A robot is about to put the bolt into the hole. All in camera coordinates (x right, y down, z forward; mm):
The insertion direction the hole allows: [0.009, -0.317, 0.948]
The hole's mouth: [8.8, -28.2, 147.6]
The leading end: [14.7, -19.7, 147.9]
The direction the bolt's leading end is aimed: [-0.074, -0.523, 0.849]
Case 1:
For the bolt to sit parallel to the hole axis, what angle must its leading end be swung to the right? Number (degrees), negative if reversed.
4.8
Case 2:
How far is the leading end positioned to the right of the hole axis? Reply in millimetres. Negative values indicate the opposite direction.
5.9
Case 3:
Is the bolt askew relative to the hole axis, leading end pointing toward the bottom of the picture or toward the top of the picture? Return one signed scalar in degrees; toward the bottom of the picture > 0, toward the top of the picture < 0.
-13.1
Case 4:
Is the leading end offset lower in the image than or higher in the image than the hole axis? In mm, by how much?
8.2 mm lower
